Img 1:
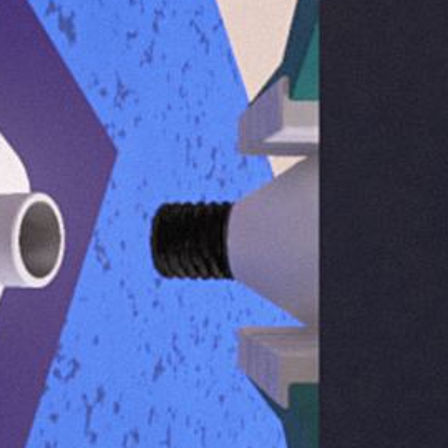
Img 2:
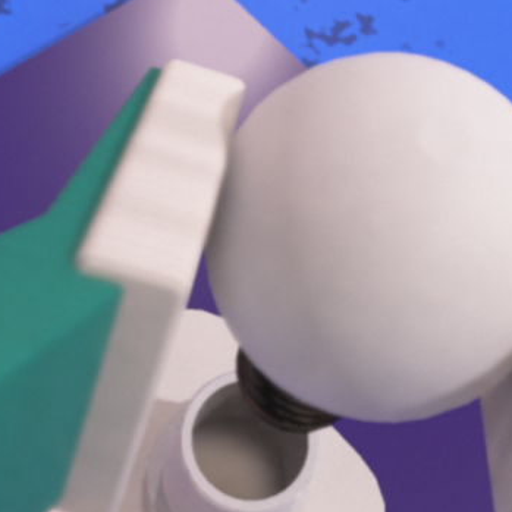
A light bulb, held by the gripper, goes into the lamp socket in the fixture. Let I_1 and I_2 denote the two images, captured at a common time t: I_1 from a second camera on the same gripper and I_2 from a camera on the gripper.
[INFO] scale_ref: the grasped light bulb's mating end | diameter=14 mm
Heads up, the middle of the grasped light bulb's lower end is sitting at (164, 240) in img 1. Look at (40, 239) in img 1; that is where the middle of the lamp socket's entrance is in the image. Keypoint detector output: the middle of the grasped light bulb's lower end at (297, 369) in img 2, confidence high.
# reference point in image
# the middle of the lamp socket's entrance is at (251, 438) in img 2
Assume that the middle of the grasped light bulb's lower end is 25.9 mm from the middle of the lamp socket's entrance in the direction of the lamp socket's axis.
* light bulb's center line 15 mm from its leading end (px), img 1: (246, 240)
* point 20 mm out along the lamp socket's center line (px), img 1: (136, 239)
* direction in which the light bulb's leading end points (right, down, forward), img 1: [-0.92, 0.01, 0.39]
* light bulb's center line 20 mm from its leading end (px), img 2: (348, 290)
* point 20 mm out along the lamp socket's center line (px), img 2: (286, 382)
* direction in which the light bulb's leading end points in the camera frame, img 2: [-0.27, 0.57, 0.77]
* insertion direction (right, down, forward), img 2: [-0.27, 0.58, 0.77]
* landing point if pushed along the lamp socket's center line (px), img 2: (249, 444)
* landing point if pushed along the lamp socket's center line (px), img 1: (38, 239)
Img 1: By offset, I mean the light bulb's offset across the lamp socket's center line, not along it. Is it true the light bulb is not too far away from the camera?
Yes
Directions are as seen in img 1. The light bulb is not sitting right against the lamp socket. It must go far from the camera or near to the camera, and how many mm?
Far from the camera, by 0.8 mm.
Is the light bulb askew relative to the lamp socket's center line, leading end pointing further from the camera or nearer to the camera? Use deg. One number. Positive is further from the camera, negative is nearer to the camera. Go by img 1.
0
